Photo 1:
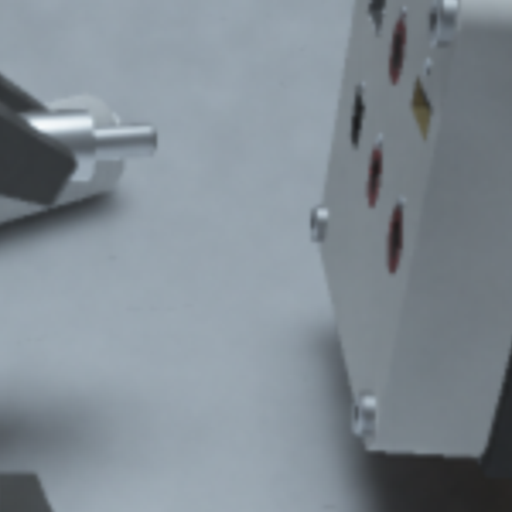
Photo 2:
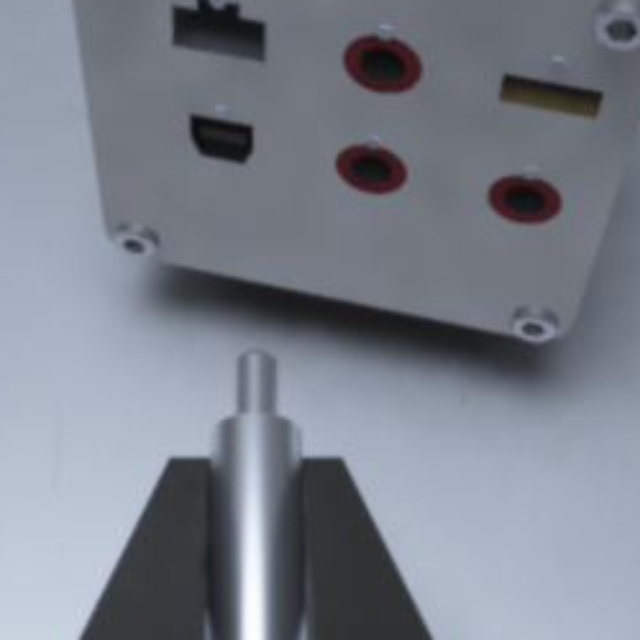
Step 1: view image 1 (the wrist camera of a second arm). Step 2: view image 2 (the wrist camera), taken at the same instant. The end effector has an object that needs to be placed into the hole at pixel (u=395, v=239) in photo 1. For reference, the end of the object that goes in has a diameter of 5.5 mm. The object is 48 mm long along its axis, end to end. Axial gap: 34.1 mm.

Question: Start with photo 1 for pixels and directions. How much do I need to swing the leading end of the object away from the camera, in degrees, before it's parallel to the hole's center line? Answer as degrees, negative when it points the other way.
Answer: -12.6
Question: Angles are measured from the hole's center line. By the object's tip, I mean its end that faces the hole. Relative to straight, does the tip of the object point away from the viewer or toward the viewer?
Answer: away
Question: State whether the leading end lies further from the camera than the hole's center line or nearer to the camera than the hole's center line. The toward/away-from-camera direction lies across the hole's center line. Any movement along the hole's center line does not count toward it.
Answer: Further
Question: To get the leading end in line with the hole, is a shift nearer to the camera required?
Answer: Yes
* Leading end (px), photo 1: (153, 139)
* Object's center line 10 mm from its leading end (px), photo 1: (92, 143)
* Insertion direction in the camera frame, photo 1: [1.00, 0.06, -0.04]
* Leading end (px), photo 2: (255, 358)
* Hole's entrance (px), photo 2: (524, 199)
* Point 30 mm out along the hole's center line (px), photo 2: (486, 383)
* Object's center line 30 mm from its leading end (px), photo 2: (255, 579)
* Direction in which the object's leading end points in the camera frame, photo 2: [0.00, -0.87, 0.50]
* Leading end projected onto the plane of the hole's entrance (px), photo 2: (317, 155)
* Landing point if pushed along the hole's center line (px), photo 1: (368, 150)
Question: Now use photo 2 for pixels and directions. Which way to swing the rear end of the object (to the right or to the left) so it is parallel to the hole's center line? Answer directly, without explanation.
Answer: Left
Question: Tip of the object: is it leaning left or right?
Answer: Left.
